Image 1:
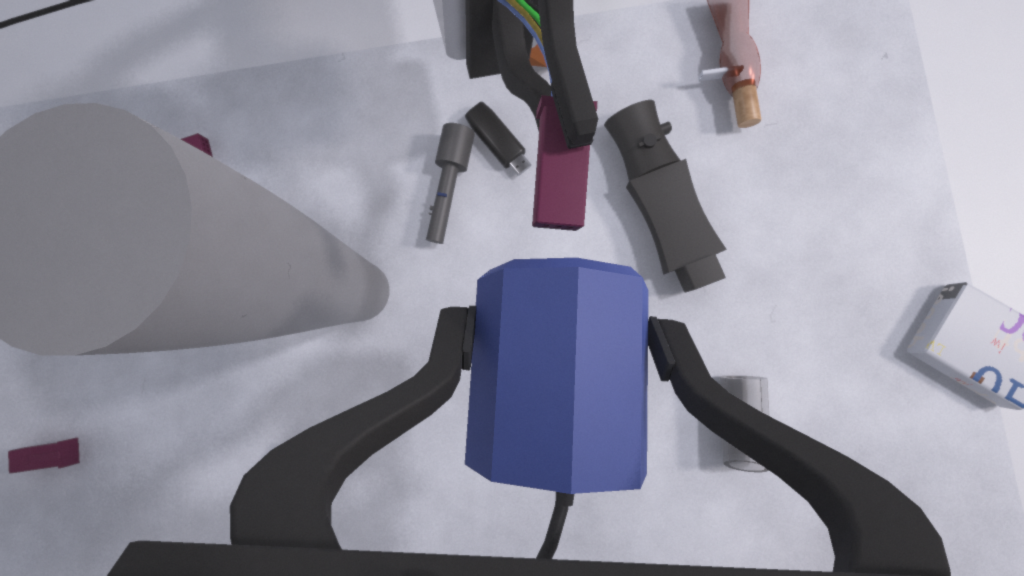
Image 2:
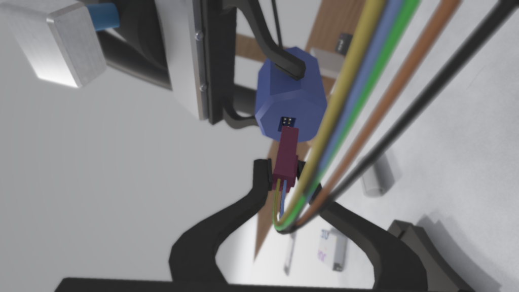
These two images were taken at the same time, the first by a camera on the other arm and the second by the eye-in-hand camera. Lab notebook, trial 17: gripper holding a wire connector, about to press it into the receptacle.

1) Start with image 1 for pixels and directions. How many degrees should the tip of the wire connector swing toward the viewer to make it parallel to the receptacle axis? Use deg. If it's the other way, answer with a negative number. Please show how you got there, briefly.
Tip at (557, 227)
20 mm back along its center line: (563, 136)
If it were straight, that would be at (560, 141)
The difference has a component of 6.6 px toward the viewer
At about 2.17 px/mm, that's 6.6 / 2.17 = 3.0 mm
Its rear end leans asin(3.0 / 20) = 9° that way, so its tip points away from the viewer
So: 9
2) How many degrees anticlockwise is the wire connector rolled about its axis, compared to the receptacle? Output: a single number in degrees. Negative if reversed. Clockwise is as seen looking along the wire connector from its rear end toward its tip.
3
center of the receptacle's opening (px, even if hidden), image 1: (572, 272)
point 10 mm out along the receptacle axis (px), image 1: (574, 227)
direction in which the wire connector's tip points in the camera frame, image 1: [-0.07, 1.00, -0.01]
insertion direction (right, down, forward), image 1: [-0.06, 0.98, -0.17]
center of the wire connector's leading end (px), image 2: (289, 134)
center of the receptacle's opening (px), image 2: (286, 125)
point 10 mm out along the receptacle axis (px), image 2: (287, 139)
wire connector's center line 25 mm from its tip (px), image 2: (282, 179)
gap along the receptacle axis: 9.9 mm
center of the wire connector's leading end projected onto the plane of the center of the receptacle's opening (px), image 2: (288, 119)
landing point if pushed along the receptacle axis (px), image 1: (555, 271)
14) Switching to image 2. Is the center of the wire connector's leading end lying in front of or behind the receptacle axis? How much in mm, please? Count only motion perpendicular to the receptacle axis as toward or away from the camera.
in front, 3.6 mm
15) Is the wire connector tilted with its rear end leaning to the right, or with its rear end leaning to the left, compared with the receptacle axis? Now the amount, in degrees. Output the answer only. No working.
left, 9°
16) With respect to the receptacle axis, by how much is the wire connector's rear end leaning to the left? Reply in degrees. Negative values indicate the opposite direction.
9
